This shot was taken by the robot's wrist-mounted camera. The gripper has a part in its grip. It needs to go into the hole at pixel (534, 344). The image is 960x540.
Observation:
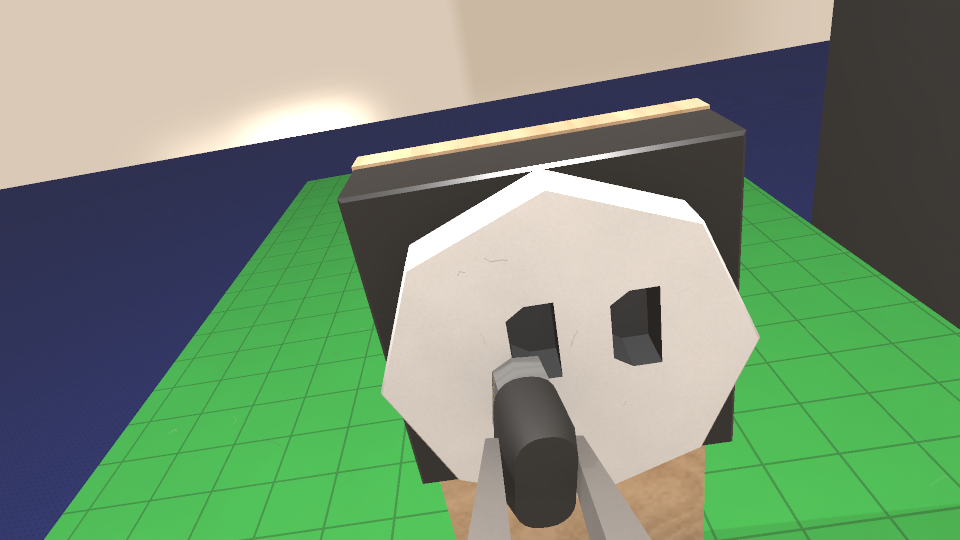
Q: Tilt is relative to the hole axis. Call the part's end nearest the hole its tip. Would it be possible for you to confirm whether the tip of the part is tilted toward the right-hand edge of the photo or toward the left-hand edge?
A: It is tilted toward the left-hand edge.
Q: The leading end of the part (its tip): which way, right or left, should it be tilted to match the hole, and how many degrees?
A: Right, 8°
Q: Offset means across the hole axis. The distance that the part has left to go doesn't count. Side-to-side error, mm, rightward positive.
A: -7 mm
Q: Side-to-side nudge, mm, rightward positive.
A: 7 mm
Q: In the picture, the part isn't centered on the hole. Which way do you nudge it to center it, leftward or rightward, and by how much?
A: Rightward, 7 mm
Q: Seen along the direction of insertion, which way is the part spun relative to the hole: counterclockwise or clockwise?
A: It's spun clockwise.
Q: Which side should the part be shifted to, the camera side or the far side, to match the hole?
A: The camera side, 14 mm.
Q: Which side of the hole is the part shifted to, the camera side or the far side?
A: The far side, 14 mm.
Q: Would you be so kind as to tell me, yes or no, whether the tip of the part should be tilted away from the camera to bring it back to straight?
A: No
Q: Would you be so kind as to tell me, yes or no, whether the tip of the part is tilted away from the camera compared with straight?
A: Yes
